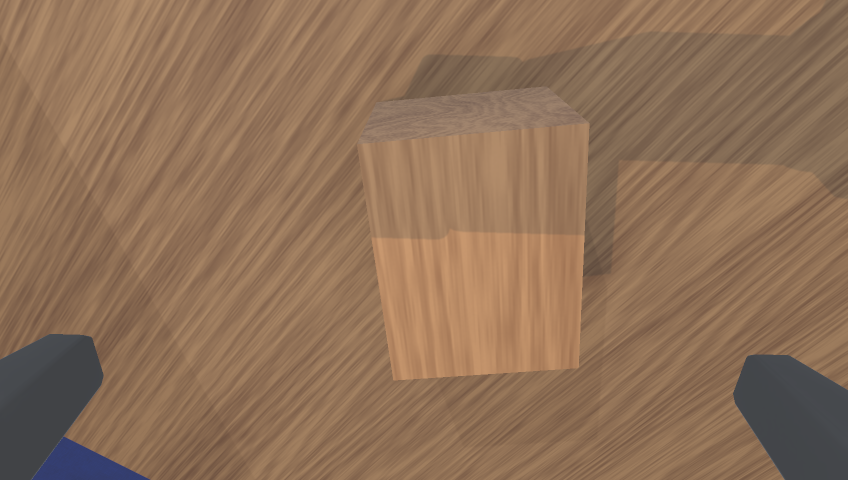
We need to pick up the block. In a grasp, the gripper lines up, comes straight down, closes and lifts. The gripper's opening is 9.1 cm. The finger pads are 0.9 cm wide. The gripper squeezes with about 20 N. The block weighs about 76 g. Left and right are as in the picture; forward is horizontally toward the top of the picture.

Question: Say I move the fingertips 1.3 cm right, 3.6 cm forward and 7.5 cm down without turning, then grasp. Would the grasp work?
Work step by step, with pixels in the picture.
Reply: Open fingertips: (289, 36) and (666, 48)
Their height above the table: 1.4 cm
Way in: clear.
Between the pads: nothing. They close 0.7 cm to the side of it.
Answer: No.
